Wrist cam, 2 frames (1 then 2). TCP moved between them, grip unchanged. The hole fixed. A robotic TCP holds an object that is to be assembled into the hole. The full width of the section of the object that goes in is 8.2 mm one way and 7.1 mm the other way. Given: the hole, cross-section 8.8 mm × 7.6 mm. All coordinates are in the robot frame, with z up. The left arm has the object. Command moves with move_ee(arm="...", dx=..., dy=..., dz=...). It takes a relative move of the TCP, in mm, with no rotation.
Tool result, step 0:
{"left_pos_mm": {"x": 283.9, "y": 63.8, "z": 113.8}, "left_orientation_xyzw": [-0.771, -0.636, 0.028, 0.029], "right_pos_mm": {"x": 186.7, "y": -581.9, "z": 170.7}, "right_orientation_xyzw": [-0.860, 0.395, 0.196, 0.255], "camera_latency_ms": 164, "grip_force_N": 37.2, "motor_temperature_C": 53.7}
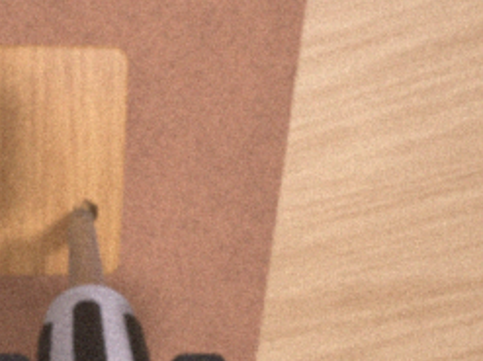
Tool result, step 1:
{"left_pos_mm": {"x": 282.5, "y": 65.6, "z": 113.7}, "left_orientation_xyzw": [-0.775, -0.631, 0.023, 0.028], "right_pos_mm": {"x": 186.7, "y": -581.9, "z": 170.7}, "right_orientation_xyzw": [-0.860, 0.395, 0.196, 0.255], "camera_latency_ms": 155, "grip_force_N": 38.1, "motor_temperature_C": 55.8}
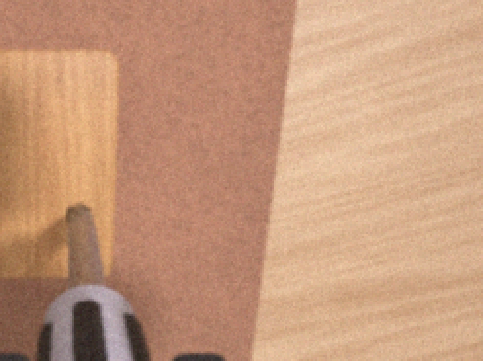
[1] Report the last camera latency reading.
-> 155 ms
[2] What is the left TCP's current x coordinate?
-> 282.5 mm
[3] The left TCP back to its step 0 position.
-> move_ee(arm="left", dx=1.4, dy=-1.8, dz=0.1)
